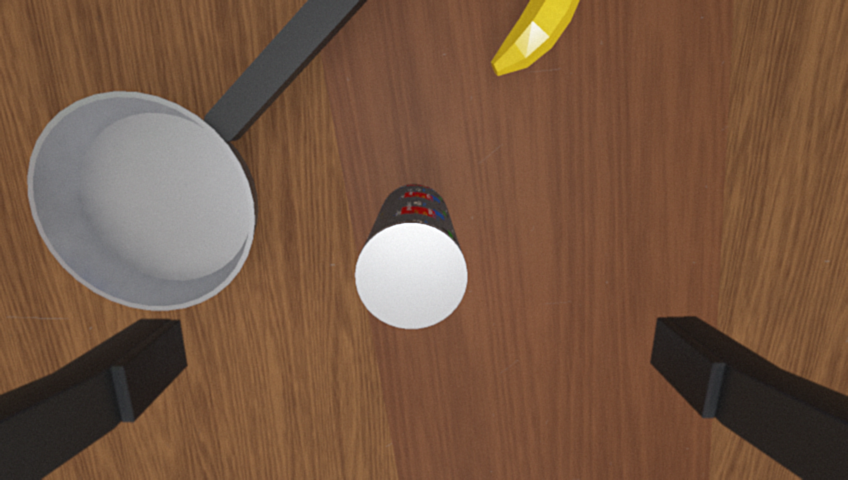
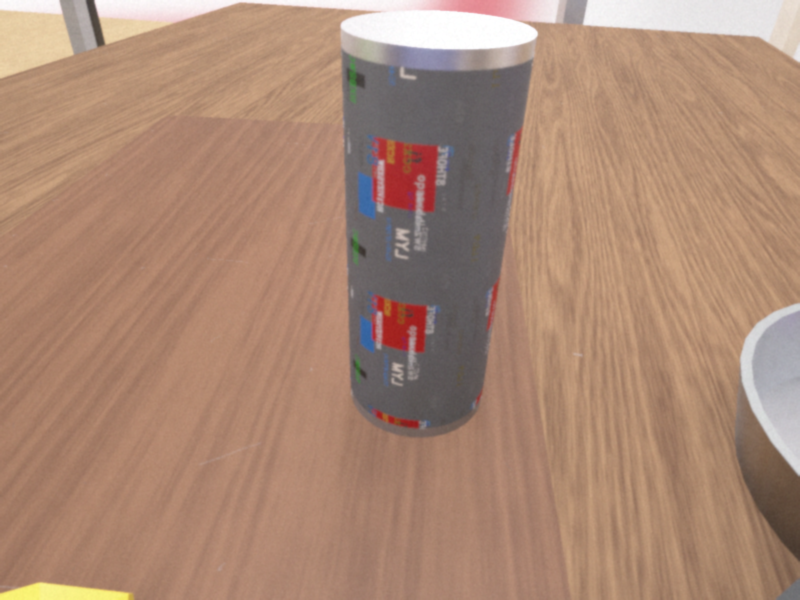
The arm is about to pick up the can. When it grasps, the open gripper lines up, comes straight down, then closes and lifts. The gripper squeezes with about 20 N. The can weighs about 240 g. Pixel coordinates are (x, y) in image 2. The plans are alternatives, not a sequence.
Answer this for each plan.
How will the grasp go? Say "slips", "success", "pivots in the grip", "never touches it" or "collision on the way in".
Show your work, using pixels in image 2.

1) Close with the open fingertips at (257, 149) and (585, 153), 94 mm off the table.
Way in: clear.
The fingers overlap it by 40 mm from their tips.
Width at the pads: 49 mm
Once gripped, the pads press on it about 15° from head-on.
Weight: about 240 g
Center of mass: (425, 242), 14 mm horizontally from the middle of where it's gripped
The pads can hold that.
Answer: success

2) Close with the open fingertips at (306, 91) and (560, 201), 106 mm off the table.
Way in: clear.
The fingers overlap it by 28 mm from their tips.
Width at the pads: 51 mm
Once gripped, the pads press on it about 10° from head-on.
Weight: about 240 g
Center of mass: (425, 242), 10 mm horizontally from the middle of where it's gripped
The pads can hold that.
Answer: success
